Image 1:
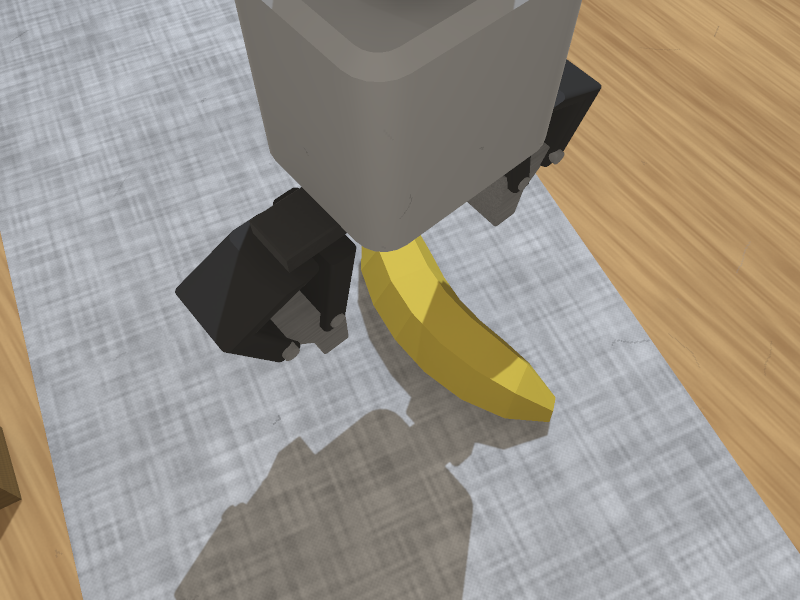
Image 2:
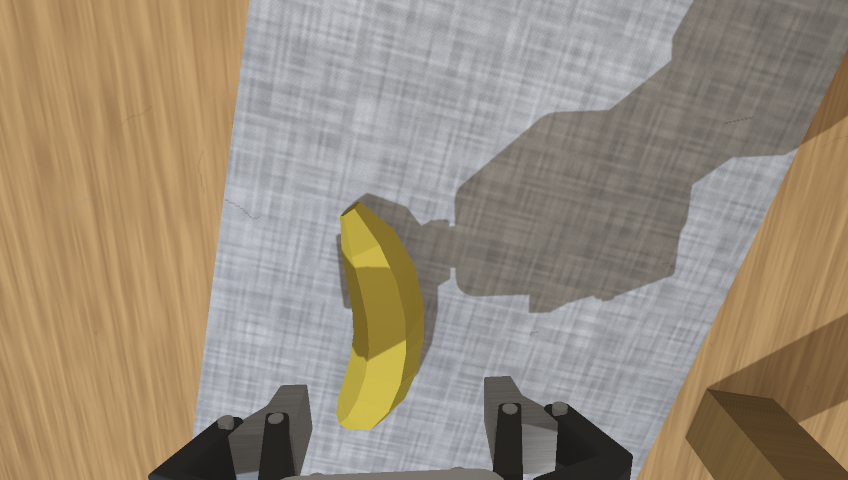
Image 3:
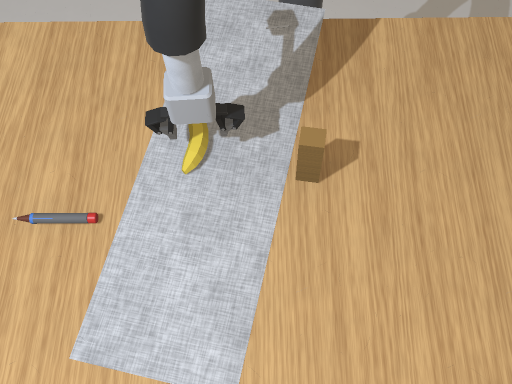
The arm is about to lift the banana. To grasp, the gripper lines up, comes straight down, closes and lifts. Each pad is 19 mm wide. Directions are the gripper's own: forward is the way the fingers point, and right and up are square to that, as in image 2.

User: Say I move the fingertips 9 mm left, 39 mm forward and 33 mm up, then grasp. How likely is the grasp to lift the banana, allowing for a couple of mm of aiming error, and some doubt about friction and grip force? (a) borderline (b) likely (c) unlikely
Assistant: b

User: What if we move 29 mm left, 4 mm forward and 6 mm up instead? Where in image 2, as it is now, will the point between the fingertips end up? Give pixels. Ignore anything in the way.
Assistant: [312, 386]
